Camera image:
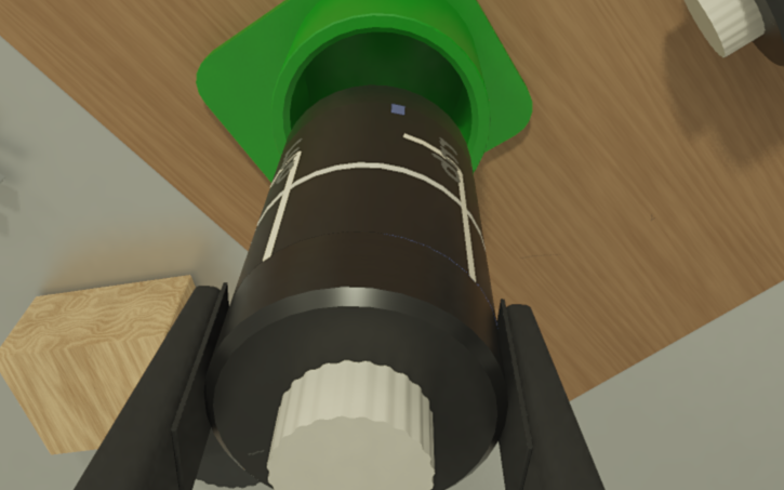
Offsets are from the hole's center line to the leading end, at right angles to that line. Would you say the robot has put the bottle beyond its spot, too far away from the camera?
Yes
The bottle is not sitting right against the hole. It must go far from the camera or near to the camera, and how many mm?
Near to the camera, by 6.6 mm.
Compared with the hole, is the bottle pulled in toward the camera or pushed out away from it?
Pushed out
